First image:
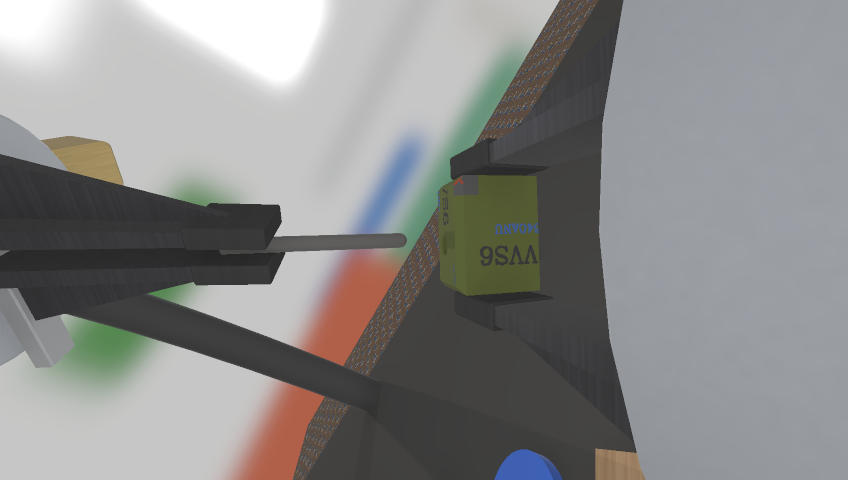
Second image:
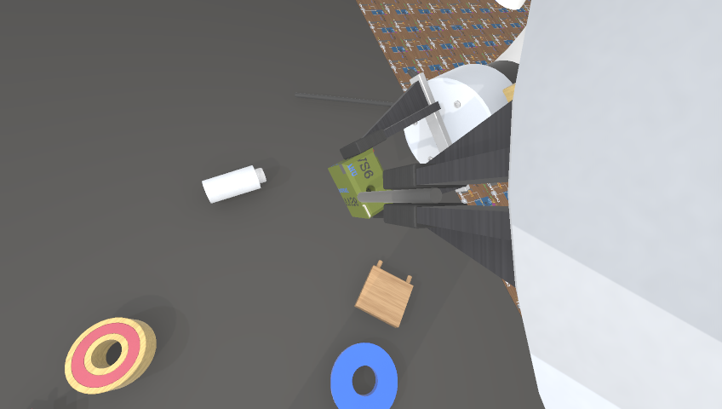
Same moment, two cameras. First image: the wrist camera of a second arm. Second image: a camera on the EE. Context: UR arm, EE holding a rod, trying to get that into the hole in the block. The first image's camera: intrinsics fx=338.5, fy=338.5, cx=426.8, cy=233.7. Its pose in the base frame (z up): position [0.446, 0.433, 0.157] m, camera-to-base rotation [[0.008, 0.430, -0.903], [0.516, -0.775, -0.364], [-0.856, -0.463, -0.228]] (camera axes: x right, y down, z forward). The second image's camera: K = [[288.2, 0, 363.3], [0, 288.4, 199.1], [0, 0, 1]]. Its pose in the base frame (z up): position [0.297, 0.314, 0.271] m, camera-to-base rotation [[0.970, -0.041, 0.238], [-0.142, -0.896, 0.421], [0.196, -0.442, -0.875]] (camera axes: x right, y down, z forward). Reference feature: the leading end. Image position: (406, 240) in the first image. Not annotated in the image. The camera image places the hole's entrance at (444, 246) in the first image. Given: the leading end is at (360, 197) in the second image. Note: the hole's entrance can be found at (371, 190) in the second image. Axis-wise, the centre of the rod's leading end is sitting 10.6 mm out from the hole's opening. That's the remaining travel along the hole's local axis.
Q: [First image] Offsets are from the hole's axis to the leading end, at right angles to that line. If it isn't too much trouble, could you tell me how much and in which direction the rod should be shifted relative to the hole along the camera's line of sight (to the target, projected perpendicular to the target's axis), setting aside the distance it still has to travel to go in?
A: 12.8 mm toward the camera
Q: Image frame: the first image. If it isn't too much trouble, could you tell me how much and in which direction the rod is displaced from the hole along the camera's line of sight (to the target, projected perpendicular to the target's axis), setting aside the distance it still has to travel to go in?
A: 12.8 mm away from the camera
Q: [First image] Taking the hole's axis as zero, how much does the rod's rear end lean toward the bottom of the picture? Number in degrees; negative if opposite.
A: 0
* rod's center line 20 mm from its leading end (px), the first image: (351, 241)
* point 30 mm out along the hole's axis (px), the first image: (354, 249)
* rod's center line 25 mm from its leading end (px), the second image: (383, 196)
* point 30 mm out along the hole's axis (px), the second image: (399, 188)
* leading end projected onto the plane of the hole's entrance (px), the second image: (352, 197)
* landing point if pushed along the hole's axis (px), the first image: (434, 239)
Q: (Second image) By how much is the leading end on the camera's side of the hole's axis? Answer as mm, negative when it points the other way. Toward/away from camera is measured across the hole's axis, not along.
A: 12.6
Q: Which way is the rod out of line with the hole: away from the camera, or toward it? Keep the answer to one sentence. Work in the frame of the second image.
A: It is out of line toward the camera.
